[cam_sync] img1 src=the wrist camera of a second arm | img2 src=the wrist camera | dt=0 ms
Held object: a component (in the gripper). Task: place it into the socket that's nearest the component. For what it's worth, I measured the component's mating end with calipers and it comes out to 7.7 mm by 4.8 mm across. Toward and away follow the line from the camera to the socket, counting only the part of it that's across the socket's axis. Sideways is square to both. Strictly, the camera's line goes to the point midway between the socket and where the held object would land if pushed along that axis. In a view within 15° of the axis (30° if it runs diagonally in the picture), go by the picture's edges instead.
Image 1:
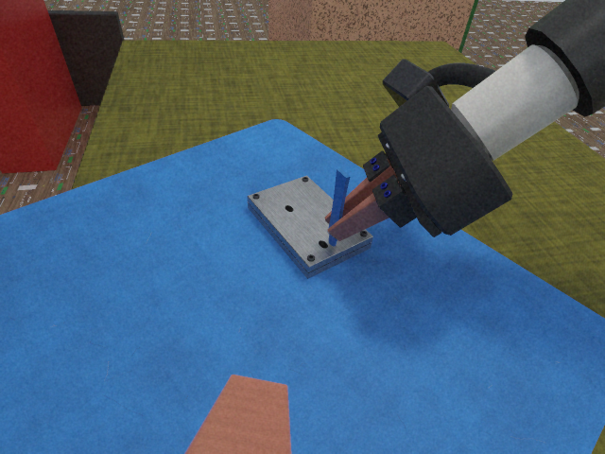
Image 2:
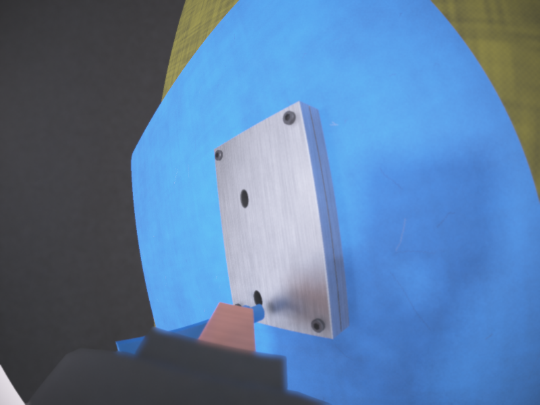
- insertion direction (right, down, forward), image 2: [0.71, -0.02, 0.71]
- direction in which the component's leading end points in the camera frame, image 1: [-0.07, 0.73, 0.68]
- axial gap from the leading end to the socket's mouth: 3.0 mm

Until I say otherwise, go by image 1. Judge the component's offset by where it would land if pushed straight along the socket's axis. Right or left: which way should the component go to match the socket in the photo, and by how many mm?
Left, 6.4 mm
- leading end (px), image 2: [261, 311]
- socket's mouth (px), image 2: [257, 299]
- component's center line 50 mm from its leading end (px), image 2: [153, 348]

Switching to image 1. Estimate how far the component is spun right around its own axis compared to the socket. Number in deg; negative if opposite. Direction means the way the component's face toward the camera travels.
-3

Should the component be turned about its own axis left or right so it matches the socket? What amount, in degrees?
right, 3°
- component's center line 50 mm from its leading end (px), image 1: [340, 188]
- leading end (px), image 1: [332, 243]
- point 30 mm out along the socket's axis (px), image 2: [201, 318]
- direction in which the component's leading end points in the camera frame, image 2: [0.71, -0.02, 0.71]

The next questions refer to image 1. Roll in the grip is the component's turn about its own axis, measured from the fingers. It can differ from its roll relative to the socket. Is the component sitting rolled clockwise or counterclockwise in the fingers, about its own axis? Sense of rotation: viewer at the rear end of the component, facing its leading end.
counterclockwise
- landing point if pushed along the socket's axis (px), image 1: [331, 245]
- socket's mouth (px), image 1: [323, 244]
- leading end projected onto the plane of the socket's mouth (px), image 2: [266, 309]
